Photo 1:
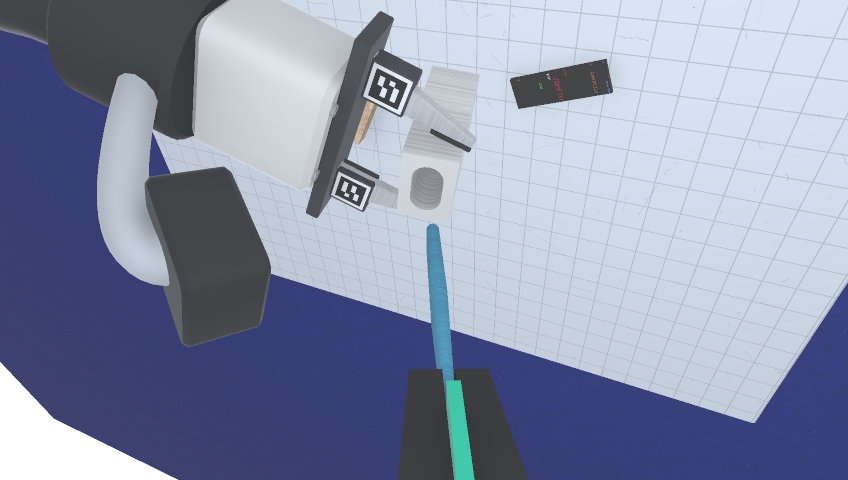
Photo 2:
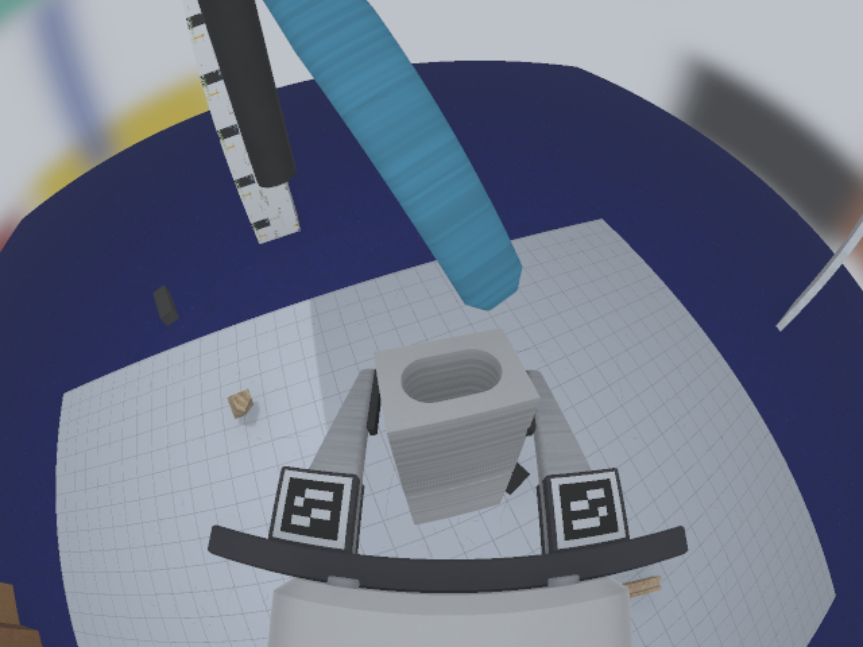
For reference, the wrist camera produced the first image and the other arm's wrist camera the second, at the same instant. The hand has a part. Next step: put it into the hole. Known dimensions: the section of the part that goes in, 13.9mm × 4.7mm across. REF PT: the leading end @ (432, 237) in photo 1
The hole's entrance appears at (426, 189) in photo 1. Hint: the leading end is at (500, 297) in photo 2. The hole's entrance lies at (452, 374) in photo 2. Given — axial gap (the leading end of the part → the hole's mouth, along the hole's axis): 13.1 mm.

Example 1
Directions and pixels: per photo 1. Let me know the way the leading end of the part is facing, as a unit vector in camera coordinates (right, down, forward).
[-0.02, -0.34, 0.94]
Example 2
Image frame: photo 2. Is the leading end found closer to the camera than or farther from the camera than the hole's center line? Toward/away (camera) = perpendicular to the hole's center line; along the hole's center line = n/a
farther
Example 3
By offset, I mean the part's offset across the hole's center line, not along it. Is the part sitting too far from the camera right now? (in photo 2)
Yes
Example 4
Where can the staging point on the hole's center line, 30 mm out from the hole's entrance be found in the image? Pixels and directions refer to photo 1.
(410, 244)
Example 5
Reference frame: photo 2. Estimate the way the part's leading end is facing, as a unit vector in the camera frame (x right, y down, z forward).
[0.49, 0.68, 0.54]
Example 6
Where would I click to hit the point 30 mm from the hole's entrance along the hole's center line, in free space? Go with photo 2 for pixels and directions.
(452, 244)
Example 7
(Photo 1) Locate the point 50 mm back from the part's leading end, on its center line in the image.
(437, 294)
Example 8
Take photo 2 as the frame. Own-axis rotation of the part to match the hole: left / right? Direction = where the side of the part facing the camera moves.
left
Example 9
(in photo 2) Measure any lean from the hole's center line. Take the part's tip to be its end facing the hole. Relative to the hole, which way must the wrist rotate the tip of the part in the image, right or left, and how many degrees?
Left, 28 degrees
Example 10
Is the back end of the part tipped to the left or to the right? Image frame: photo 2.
left
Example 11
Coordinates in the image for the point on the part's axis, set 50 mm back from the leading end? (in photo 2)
(360, 66)
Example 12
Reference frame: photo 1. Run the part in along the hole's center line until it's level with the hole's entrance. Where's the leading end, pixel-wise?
(438, 214)
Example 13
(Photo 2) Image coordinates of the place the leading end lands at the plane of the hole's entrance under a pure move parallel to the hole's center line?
(495, 344)
